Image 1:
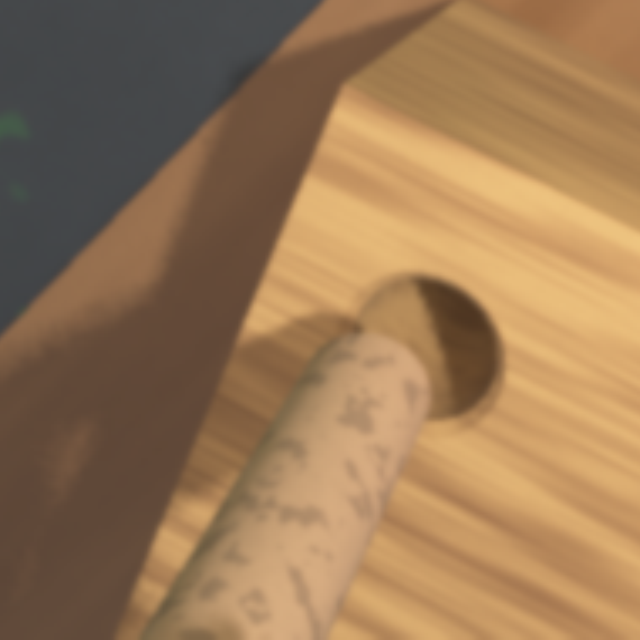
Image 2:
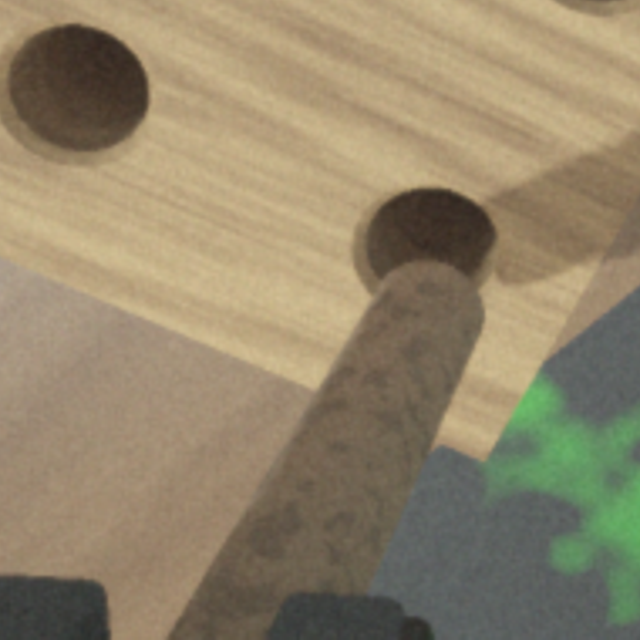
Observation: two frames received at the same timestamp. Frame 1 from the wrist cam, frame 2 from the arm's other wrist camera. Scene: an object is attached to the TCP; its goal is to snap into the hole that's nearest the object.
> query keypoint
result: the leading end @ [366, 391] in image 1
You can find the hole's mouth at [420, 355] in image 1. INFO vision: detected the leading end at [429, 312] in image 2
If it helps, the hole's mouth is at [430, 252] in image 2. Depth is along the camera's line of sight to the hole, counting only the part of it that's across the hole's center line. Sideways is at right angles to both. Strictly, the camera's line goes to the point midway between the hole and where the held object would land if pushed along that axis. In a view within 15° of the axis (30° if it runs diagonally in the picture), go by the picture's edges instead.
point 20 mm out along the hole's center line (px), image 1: [314, 492]
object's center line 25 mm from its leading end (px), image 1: [248, 614]
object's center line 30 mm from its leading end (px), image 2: [299, 561]
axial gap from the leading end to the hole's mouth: 8 mm
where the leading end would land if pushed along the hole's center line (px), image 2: [444, 261]
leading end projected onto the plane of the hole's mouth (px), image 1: [404, 344]

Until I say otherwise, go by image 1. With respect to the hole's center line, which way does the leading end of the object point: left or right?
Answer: left

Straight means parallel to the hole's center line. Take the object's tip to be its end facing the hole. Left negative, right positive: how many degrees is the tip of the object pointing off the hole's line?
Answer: -7°

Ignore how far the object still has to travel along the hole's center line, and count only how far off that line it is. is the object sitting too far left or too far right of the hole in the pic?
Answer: too far left

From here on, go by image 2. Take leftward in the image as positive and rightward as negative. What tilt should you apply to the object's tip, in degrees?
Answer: 7°
